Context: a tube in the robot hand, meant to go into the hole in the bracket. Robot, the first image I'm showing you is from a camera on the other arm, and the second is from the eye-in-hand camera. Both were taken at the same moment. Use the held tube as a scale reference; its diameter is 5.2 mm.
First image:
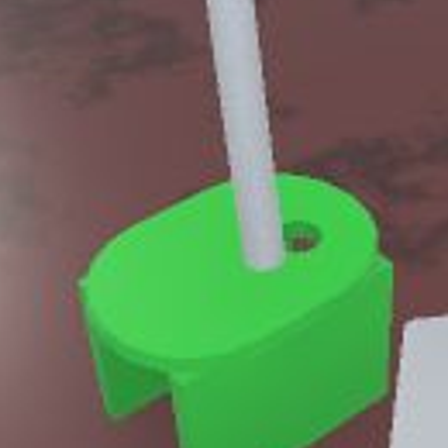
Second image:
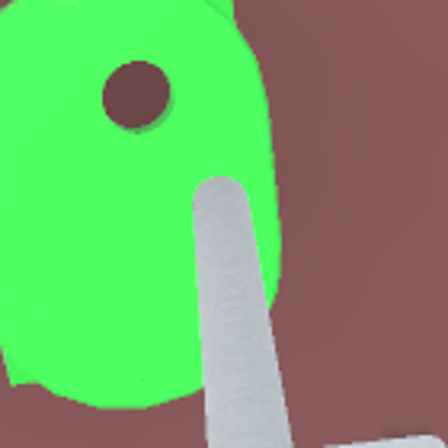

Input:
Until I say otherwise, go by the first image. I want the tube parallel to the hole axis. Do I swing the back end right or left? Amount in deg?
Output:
5° right
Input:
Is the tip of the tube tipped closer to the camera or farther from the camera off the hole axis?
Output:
closer
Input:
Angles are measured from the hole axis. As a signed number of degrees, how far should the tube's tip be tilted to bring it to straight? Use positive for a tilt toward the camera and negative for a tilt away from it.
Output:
-7°
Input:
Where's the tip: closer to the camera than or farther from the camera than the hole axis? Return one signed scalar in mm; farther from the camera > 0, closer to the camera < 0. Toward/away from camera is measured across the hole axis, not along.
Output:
-10.7
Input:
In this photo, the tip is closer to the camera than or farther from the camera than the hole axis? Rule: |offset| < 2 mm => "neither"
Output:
closer
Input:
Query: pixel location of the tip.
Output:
(265, 258)
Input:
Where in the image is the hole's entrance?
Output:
(297, 236)
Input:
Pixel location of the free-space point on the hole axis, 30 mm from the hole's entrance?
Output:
(294, 47)
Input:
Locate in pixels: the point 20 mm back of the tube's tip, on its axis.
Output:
(245, 118)
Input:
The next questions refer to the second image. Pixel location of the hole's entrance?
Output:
(138, 97)
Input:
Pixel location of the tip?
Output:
(220, 203)
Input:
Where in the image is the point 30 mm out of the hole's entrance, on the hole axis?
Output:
(189, 156)
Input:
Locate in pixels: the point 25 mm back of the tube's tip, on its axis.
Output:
(228, 270)
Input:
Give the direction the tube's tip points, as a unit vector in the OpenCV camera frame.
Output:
[0.00, -0.30, 0.95]
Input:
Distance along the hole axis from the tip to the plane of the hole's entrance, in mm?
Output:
5.4 mm
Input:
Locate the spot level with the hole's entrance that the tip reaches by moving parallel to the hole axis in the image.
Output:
(210, 192)
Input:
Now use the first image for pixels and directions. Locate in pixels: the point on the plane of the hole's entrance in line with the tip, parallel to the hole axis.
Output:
(266, 289)
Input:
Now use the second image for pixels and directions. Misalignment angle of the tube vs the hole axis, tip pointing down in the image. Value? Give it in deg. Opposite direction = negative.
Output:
-1
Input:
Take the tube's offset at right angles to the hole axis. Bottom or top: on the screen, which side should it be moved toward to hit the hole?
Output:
top
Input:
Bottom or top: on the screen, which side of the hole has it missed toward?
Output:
bottom
